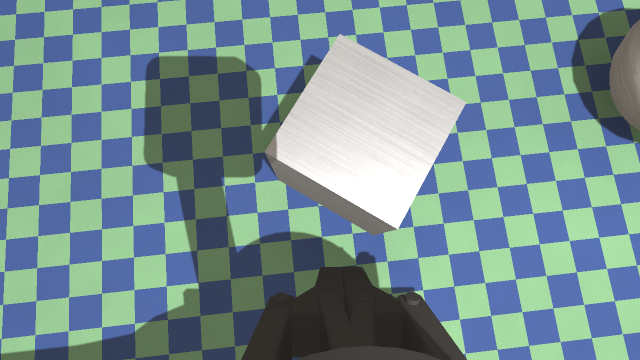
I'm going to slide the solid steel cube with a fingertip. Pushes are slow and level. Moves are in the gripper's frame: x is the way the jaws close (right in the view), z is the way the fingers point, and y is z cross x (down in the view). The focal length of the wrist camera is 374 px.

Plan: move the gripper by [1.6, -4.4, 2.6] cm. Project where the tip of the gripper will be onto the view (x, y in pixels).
[379, 152]

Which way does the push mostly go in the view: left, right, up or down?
up

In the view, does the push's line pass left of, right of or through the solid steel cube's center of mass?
Right of it

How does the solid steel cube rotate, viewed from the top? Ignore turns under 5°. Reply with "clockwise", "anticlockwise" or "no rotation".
anticlockwise

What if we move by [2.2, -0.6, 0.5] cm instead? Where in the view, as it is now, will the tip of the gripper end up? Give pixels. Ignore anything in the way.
[396, 264]

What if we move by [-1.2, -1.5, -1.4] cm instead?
[308, 272]
